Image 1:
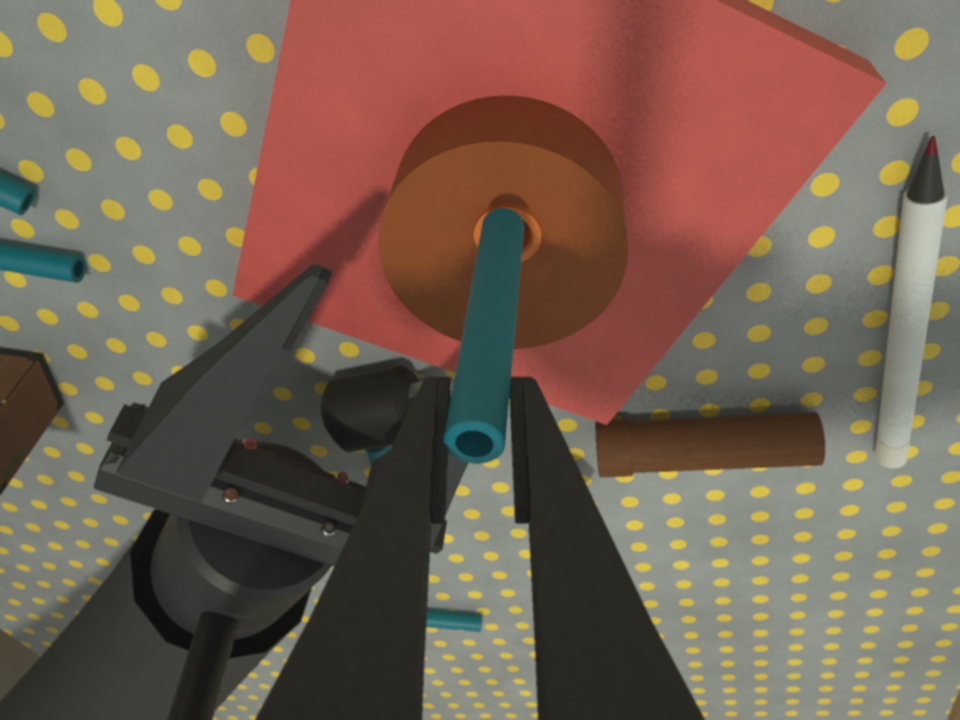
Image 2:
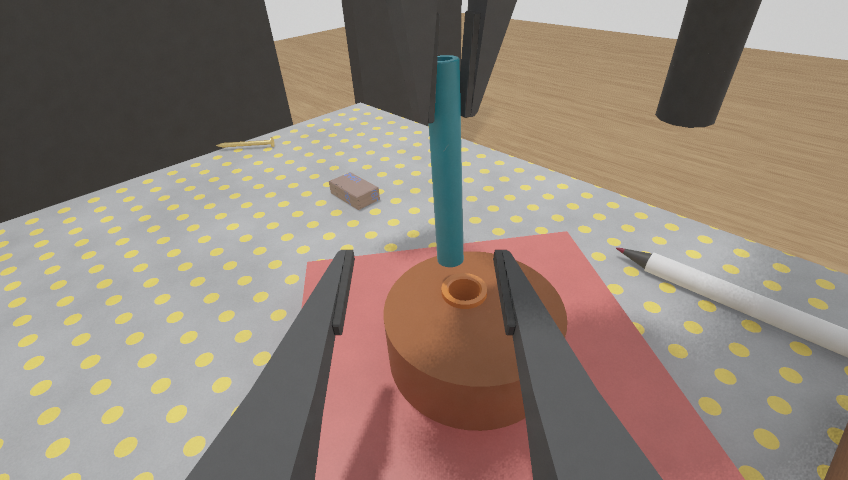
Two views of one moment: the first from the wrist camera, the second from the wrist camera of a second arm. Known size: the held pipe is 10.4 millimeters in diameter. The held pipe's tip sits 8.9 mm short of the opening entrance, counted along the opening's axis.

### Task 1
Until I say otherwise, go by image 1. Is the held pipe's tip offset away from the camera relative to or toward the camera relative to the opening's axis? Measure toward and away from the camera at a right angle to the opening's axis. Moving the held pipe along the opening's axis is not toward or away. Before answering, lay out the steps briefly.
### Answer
Image 1: tip at (502, 226), opening at (507, 236)
Image 2: tip at (450, 259), opening at (464, 288)
Let g be the gap along the axis, d the offset away from image 1's camera, and s the offset to the right in image 1
s ≈ -1.4 mm
In image 1 it looks -2.2 mm out along the axis: 0.56 g + 0.83 d + 0.01 s = -2.2
In image 2 it looks 11.0 mm out along the axis: 0.72 g - 0.59 d + 0.36 s = 11.0
Solving: g = 8.9 mm, d = -8.6 mm
Answer: toward

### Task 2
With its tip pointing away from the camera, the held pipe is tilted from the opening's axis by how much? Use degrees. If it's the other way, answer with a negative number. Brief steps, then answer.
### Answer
If it were straight, the held pipe would be seen about 33° from end-on
It's seen about 30° from end-on
Its tail end leans 33 - 30 = 3° toward the camera, so its tip points away from the camera
Answer: 3

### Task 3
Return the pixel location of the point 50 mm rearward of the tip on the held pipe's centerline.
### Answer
(485, 355)

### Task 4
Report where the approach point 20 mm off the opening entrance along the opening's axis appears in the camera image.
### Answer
(502, 283)

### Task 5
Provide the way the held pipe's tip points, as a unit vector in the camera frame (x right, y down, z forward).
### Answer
[0.09, -0.64, 0.77]

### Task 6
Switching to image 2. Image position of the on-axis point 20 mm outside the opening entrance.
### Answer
(465, 247)

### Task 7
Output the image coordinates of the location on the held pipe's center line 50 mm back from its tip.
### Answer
(445, 135)

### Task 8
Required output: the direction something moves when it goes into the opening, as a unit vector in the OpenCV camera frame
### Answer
[0.04, 0.80, 0.60]

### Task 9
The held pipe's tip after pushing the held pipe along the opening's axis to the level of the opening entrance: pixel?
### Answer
(450, 276)

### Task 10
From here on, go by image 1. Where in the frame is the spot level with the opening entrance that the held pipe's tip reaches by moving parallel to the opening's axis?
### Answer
(505, 207)
